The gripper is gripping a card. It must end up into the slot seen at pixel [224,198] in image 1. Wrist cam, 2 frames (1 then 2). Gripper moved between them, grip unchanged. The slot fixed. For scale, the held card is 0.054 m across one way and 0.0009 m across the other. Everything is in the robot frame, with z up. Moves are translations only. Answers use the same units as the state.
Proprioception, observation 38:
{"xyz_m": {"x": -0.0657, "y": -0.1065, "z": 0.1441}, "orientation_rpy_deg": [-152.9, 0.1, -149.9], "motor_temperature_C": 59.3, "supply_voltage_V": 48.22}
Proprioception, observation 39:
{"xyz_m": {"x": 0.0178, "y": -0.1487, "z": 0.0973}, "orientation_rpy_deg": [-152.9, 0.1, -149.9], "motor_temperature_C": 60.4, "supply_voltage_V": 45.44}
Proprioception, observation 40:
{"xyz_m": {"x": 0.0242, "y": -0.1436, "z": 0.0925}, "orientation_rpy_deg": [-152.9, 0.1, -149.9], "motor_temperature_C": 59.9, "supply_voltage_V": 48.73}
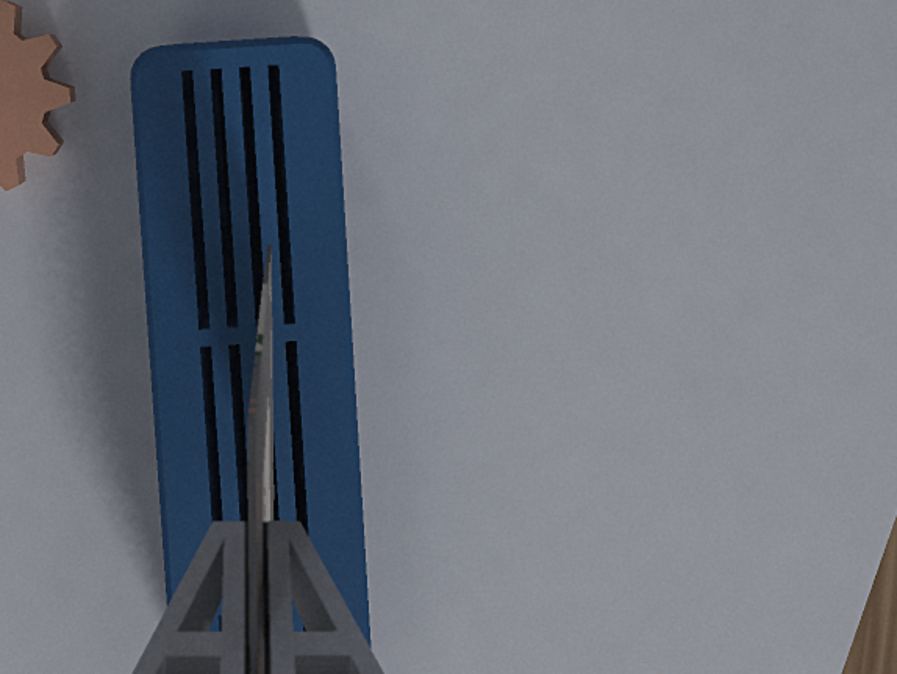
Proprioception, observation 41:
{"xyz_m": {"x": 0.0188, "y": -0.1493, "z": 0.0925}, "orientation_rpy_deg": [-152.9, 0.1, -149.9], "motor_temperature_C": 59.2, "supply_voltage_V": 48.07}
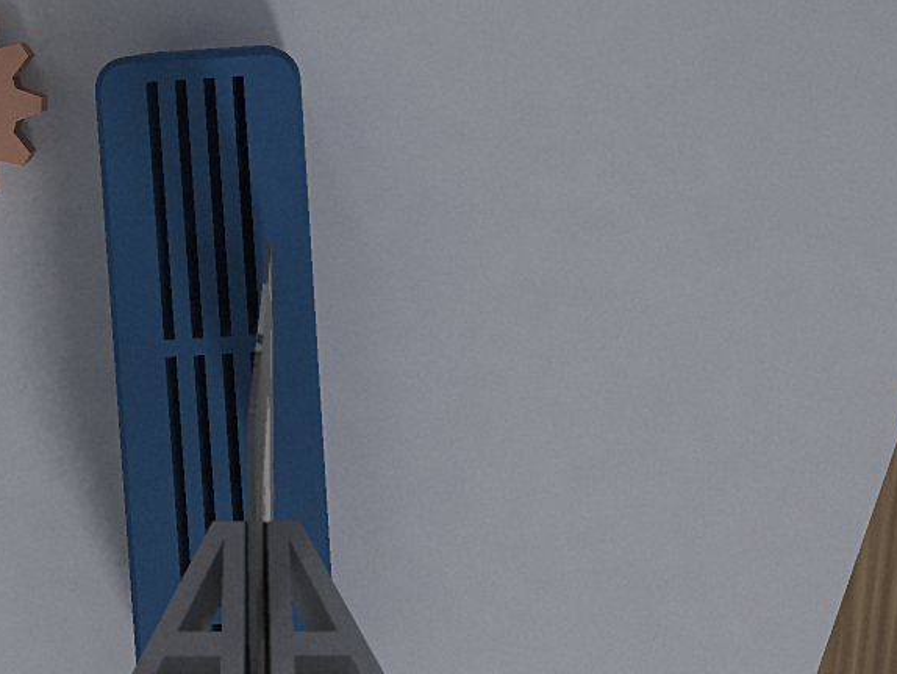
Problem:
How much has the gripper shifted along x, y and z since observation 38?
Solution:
{"x": 0.0845, "y": -0.0428, "z": -0.0516}
